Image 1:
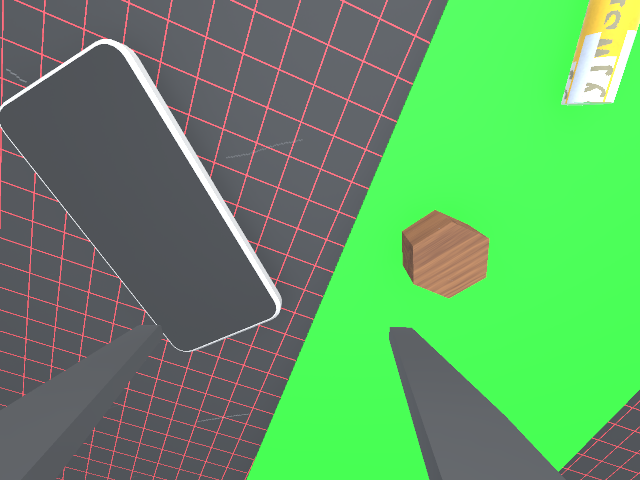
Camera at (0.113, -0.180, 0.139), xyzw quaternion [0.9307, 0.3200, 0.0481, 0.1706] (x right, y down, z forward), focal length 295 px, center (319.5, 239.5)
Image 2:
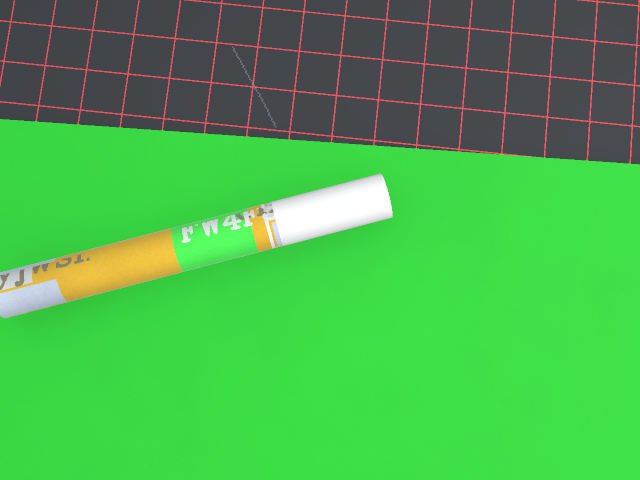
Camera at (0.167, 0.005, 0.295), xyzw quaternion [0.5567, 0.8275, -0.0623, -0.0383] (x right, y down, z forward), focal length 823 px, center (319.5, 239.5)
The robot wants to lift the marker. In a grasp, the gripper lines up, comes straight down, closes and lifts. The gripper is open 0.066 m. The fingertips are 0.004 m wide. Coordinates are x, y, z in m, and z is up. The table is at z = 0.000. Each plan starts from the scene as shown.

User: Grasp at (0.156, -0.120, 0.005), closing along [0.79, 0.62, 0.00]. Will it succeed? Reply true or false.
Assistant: false

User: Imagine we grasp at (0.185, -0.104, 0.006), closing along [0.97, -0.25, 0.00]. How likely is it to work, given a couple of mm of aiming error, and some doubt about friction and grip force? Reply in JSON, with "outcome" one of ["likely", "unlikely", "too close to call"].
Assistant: {"outcome": "unlikely"}

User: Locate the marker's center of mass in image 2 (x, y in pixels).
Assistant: (195, 245)

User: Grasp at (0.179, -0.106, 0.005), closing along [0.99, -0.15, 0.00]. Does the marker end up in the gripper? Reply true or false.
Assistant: false

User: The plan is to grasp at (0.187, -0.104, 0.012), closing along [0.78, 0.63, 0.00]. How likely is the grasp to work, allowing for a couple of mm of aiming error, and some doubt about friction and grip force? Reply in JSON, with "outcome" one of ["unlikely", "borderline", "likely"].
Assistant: {"outcome": "borderline"}
